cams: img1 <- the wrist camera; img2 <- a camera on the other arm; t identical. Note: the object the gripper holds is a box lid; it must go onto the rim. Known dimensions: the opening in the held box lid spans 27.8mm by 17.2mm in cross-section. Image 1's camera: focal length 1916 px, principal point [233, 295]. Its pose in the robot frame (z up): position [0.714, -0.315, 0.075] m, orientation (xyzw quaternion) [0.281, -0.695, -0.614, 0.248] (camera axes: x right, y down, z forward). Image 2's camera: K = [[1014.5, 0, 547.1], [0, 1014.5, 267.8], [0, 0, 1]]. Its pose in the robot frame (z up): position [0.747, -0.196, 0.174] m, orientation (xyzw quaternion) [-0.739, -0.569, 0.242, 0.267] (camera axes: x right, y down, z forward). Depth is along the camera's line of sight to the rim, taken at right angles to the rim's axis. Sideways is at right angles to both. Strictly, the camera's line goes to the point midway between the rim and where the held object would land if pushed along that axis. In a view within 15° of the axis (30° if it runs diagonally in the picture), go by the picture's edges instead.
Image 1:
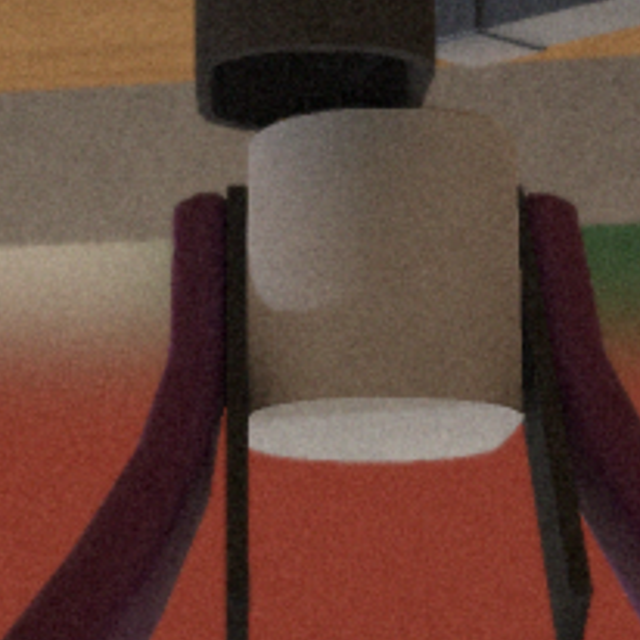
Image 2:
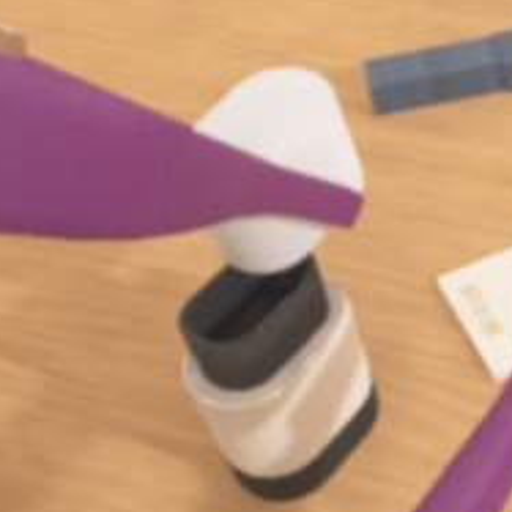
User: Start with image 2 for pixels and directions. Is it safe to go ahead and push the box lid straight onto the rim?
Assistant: Not yet. Swing the box lid's rear end 5° to the right and 4° further from the camera, pivoting on its leading end. Shift the box lid 11.8 mm to the left and 14.6 mm nearer to the camera. Then push it straight on.
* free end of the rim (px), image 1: [311, 93]
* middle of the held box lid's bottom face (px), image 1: [376, 167]
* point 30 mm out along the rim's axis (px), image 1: [313, 537]
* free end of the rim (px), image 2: [248, 291]
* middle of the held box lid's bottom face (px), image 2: [291, 208]
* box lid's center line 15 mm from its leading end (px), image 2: [264, 152]
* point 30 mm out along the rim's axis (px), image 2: [194, 160]
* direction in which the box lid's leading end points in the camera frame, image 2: [0.10, 0.60, 0.80]
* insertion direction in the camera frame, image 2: [0.05, 0.67, 0.74]
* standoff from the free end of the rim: 1.7 mm
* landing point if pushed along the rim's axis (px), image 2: [293, 215]
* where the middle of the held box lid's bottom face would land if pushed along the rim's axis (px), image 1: [376, 146]
